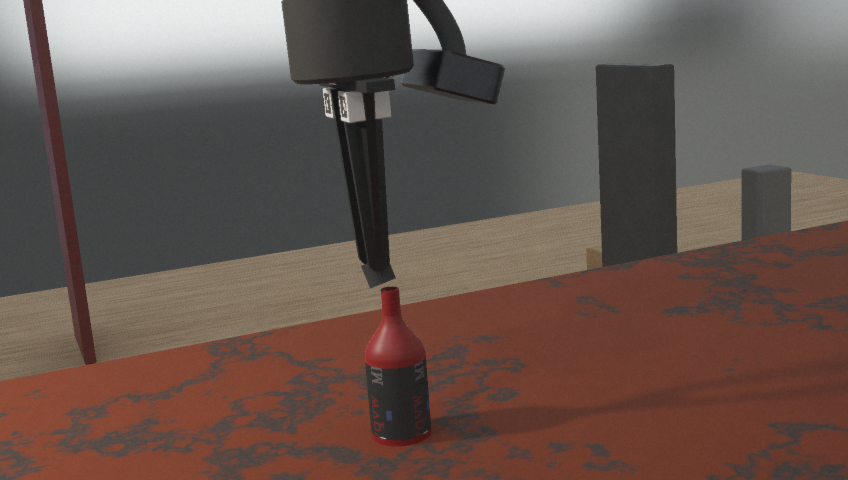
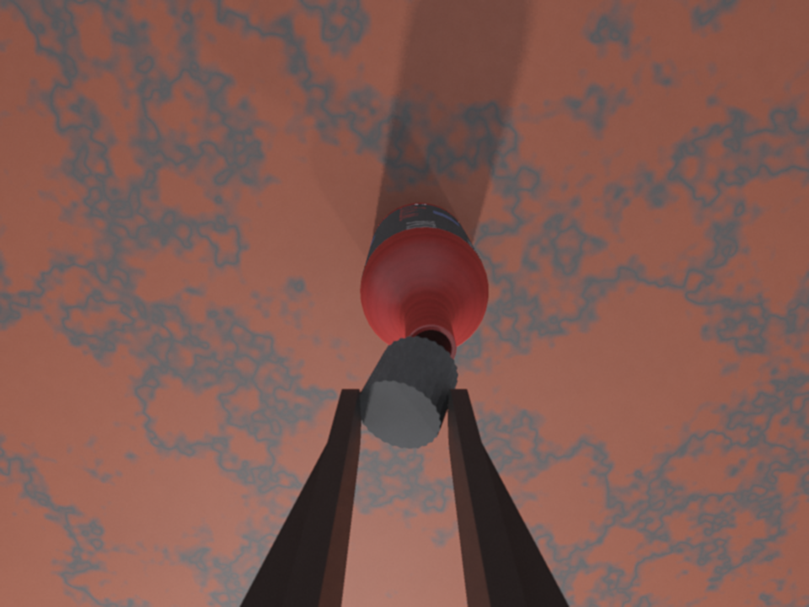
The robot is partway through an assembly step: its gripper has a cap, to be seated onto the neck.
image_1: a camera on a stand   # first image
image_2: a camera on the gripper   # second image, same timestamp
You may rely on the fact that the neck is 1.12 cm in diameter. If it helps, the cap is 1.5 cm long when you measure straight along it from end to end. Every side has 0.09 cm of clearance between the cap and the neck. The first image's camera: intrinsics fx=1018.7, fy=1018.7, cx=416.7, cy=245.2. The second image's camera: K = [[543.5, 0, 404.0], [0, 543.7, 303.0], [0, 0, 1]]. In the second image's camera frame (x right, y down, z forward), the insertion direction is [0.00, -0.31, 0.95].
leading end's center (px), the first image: [383, 283]
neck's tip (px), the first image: [389, 288]
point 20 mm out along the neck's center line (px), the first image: [387, 256]
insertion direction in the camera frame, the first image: [0.07, 0.97, 0.22]
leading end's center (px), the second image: [419, 369]
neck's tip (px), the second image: [430, 349]
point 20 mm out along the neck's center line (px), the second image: [435, 392]
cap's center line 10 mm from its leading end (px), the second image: [405, 399]
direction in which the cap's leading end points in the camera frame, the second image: [0.30, -0.50, 0.81]
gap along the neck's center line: 3.3 mm
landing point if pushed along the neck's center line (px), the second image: [419, 362]
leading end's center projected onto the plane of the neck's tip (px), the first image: [383, 288]
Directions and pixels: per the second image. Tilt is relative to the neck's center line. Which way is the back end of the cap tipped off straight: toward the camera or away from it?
The back end is tipped away from the camera.
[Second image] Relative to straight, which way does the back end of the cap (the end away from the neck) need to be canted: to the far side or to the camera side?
Camera side
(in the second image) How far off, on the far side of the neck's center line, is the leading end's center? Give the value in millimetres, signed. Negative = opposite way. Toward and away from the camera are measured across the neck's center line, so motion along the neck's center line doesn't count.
3.0
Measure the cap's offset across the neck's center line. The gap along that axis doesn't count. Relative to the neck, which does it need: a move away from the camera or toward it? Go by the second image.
toward
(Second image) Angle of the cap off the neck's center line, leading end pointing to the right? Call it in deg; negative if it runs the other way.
19
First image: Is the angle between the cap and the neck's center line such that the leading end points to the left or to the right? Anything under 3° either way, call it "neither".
right
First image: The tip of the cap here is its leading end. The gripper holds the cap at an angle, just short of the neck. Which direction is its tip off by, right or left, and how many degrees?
Right, 17 degrees
